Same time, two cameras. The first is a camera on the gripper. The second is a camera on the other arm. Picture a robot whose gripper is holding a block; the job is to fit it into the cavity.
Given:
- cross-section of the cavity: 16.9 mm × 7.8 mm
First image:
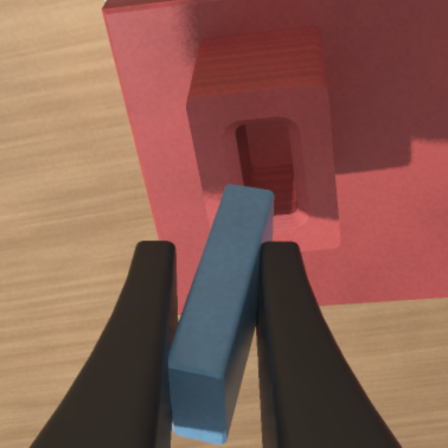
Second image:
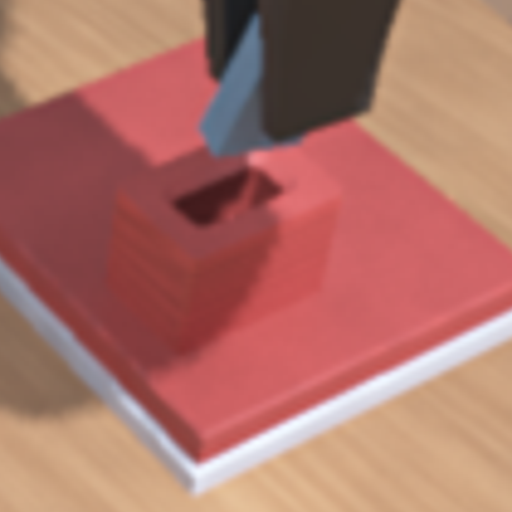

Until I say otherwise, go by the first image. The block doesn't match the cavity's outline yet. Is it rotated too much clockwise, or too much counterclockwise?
It's rotated too much clockwise.
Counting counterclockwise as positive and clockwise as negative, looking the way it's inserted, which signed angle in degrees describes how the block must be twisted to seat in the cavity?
9°
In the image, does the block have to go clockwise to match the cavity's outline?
No.
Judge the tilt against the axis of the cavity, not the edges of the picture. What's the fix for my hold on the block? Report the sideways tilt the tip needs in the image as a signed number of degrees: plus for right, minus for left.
-10°
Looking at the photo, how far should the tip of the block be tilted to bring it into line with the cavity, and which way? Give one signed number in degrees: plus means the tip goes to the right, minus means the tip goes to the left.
-10°
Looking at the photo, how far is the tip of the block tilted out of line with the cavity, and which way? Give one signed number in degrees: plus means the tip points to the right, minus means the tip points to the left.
10°
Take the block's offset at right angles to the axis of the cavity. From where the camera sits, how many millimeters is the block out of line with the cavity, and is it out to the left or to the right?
2 mm, to the left
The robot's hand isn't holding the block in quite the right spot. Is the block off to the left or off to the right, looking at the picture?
It's off to the left.
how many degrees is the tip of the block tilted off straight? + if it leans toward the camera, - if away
+11°
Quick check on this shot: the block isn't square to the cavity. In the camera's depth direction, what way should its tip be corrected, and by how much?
Away from the camera, 11°
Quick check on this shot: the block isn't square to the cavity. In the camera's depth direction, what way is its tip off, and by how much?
Toward the camera, 11°
